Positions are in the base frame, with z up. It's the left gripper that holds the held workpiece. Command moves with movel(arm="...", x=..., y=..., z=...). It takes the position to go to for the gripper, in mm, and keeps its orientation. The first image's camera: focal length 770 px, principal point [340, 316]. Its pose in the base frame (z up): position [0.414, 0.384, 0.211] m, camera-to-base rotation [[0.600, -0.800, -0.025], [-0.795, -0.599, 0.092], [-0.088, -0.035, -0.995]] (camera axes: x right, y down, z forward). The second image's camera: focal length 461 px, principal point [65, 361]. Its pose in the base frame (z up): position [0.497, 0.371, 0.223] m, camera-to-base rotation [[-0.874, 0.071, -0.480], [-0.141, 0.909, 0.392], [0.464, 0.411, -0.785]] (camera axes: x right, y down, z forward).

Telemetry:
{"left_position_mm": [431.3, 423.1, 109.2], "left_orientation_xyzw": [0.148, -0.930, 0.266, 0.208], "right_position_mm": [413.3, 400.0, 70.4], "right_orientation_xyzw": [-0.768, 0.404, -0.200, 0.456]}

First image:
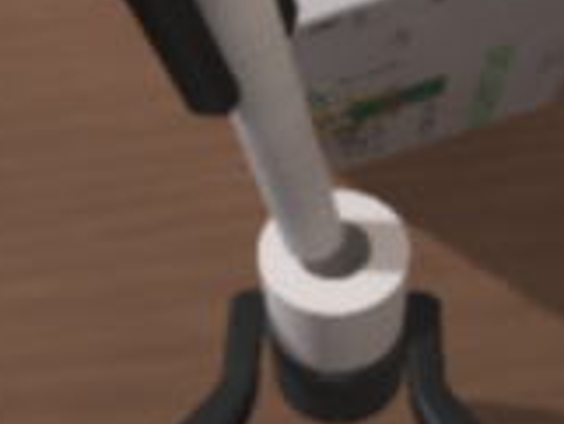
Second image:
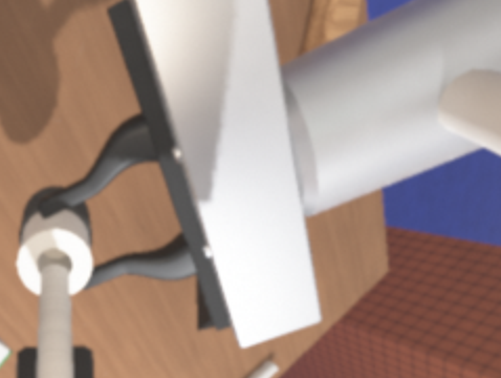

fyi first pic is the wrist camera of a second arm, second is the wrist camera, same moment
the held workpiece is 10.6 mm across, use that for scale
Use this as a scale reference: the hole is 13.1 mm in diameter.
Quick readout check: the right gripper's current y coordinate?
400.0 mm
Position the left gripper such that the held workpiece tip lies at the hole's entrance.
movel(arm="left", x=431.7, y=419.2, z=108.7)
